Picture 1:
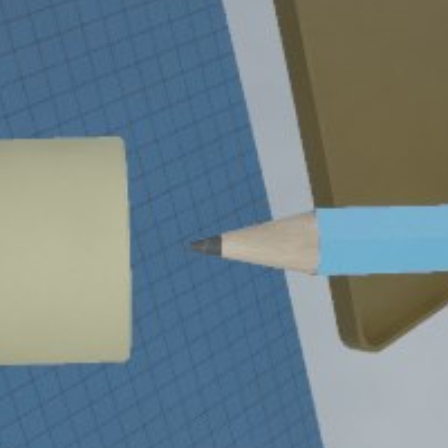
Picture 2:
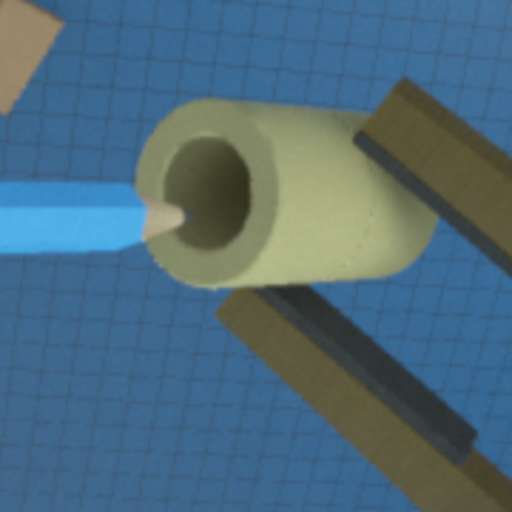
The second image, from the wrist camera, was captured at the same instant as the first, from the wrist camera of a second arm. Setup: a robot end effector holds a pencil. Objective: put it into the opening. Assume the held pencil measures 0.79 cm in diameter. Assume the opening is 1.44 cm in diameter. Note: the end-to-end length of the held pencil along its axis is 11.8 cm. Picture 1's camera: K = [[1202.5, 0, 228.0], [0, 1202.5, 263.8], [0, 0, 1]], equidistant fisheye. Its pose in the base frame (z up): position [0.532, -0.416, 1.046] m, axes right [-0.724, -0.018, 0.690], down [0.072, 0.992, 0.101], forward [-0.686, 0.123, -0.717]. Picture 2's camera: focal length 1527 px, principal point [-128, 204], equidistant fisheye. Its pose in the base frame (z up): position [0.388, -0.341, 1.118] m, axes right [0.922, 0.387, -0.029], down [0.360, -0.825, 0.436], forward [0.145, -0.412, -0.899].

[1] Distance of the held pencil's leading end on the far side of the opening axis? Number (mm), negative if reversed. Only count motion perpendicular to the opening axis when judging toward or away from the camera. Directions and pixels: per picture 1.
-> -4.4
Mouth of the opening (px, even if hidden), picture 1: [125, 249]
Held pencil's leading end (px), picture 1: [189, 246]
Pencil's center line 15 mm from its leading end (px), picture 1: [332, 242]
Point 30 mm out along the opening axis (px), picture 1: [399, 241]
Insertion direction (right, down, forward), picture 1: [-0.99, 0.03, -0.12]
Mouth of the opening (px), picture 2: [204, 193]
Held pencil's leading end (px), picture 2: [193, 216]
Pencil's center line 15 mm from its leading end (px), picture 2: [110, 217]
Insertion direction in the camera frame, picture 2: [0.77, 0.01, 0.64]
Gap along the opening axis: 6.4 mm
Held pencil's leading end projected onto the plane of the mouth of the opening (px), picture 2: [225, 216]
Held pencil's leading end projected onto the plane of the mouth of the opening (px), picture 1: [127, 248]
